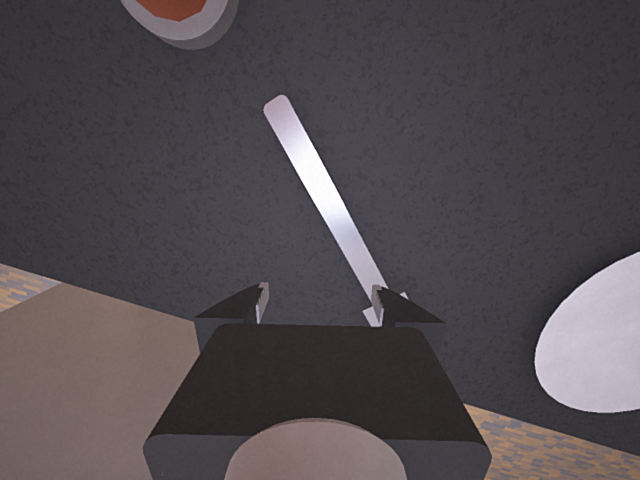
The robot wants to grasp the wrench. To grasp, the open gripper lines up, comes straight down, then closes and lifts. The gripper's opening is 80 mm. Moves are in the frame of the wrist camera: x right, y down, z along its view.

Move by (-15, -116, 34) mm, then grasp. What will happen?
It swings in the fingers, since they grip too far from its center of mass.

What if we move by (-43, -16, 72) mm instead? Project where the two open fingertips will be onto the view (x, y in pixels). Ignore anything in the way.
(243, 261) and (317, 262)

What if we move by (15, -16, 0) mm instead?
(288, 269) and (390, 272)
